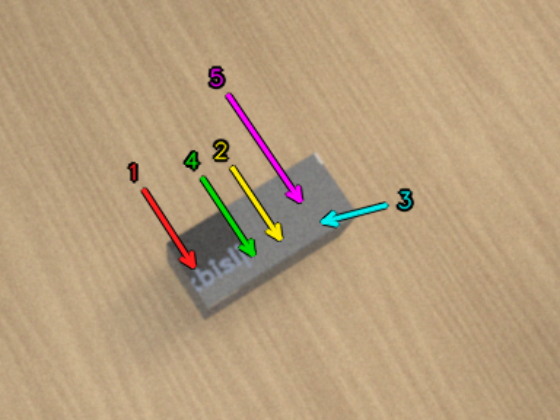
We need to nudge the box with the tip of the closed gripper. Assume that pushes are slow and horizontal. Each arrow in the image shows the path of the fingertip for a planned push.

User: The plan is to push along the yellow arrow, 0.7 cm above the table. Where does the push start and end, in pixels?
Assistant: From (232, 168) to (279, 237)

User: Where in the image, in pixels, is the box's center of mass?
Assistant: (257, 239)

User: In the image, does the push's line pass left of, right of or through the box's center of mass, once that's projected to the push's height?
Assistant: Right of it

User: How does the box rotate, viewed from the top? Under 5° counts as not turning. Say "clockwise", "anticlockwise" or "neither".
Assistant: clockwise
